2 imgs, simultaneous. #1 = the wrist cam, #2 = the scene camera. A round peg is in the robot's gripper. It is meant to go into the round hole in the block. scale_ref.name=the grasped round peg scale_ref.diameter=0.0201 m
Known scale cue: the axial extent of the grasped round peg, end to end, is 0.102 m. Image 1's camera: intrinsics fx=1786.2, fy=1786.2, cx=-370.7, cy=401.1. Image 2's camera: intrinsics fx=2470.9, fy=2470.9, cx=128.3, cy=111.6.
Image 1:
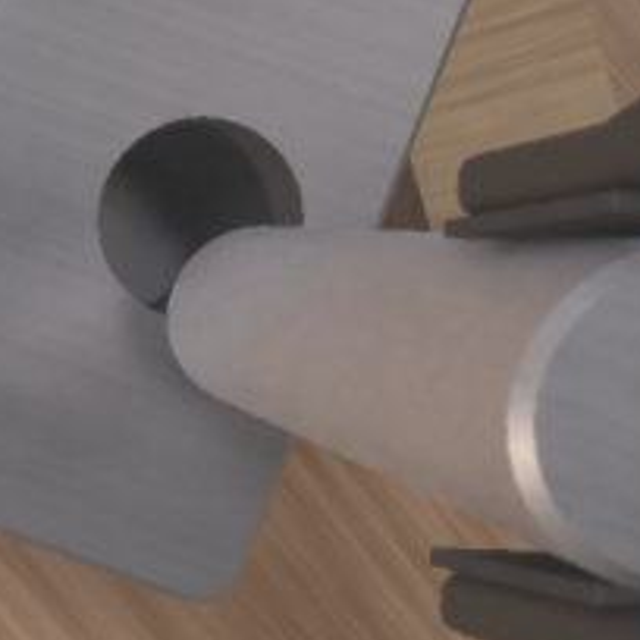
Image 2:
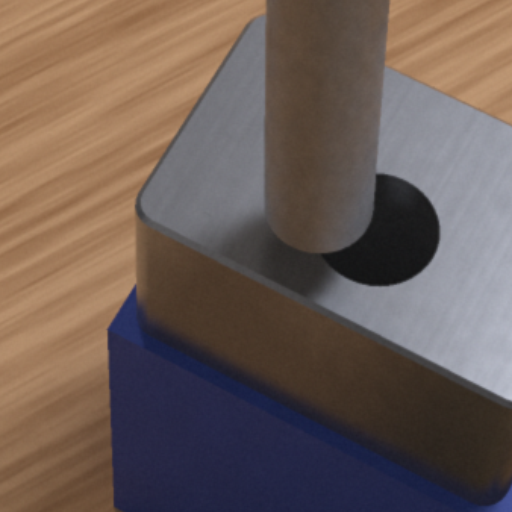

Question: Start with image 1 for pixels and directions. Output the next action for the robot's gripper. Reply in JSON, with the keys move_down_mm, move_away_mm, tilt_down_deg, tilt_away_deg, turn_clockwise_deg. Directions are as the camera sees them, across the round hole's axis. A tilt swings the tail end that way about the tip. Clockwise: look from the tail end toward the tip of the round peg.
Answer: {"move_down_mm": -11.5, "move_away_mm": -2.9, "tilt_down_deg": -2, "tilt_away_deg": 3, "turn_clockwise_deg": 0}
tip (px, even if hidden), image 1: (257, 316)
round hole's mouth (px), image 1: (200, 219)
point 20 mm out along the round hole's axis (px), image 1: (250, 211)
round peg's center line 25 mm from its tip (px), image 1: (319, 331)
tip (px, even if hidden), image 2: (318, 208)
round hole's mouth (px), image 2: (376, 229)
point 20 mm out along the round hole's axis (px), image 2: (385, 179)
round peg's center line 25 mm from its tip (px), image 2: (321, 136)
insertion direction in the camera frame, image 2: [0.01, 0.49, 0.87]
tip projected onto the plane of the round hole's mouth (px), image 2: (314, 236)
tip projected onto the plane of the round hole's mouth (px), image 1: (228, 315)
